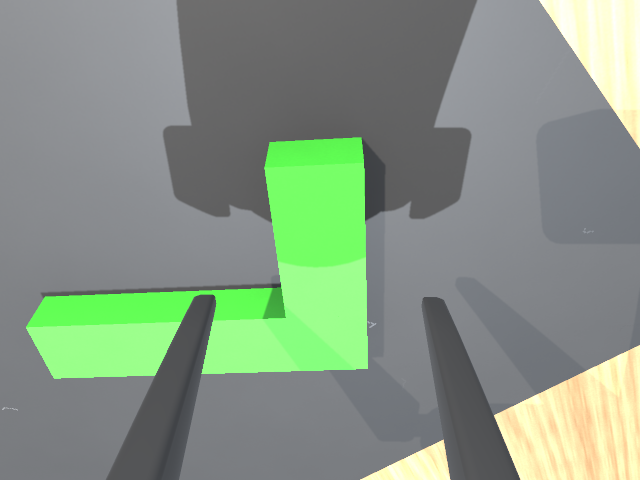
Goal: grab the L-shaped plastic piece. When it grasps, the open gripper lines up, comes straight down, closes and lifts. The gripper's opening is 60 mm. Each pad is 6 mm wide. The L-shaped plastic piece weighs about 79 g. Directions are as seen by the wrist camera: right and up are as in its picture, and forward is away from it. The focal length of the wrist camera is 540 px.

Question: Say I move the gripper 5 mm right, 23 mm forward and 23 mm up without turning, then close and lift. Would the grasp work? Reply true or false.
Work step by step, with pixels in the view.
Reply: Open fingertips: [243, 222] and [423, 224]
Their height above the table: 6 mm
Way in: clear.
The fingers overlap it by 10 mm from their tips.
Width at the pads: 28 mm
Once gripped, the pads press on it head-on.
Weight: about 79 g
Center of mass: [239, 303], 46 mm horizontally from the middle of where it's gripped
The pads can hold that.
Answer: true
